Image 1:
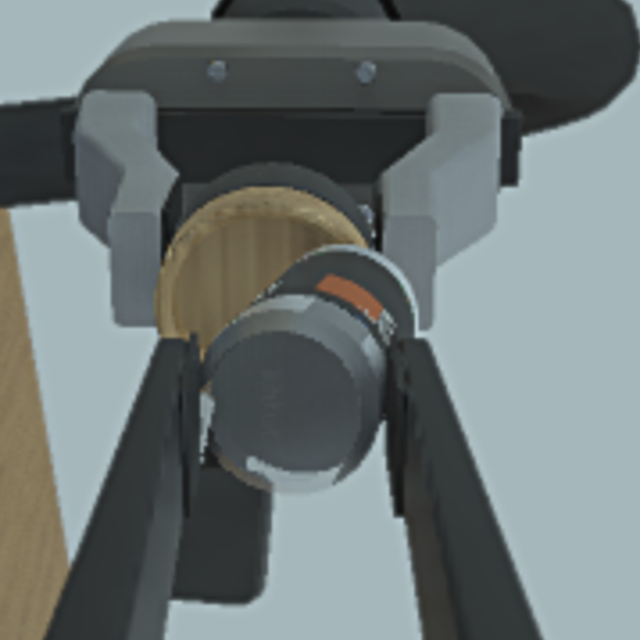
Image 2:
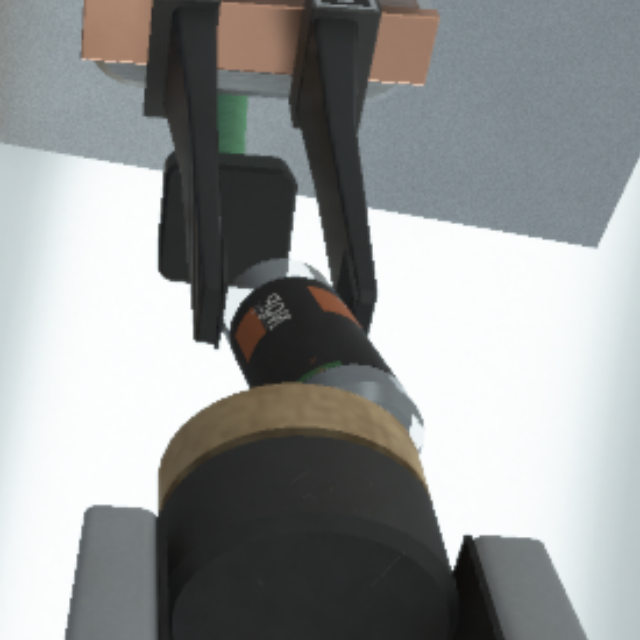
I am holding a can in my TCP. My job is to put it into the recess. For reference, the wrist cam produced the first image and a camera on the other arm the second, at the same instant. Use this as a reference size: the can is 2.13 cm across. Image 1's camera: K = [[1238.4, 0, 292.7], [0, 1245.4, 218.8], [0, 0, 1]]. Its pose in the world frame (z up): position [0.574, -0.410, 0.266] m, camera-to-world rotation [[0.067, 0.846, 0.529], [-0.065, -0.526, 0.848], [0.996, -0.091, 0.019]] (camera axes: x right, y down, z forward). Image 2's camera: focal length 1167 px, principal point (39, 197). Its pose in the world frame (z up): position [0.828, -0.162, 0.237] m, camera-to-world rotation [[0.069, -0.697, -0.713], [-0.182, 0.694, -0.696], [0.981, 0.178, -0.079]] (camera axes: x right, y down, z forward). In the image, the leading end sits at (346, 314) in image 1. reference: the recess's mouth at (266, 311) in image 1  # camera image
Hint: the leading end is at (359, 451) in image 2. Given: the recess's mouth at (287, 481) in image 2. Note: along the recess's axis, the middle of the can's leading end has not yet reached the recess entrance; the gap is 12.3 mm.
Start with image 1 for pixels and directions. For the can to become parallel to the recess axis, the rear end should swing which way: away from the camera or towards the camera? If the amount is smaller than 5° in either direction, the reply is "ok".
Away
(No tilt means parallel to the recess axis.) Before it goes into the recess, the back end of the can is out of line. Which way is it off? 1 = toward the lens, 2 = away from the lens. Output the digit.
1
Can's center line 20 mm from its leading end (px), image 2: (318, 380)
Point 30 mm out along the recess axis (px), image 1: (252, 398)
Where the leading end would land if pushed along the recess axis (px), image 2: (373, 514)
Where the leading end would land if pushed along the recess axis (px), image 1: (346, 283)
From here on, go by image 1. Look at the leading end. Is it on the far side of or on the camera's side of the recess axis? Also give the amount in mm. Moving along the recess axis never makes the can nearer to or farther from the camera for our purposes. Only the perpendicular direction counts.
5.8 mm to the camera's side
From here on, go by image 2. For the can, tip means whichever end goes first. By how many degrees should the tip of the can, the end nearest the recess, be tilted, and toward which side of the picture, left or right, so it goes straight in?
11° to the left
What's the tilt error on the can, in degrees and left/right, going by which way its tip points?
11° right
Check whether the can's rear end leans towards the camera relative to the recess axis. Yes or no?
No
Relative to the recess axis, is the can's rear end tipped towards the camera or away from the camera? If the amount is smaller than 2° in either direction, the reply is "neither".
Away
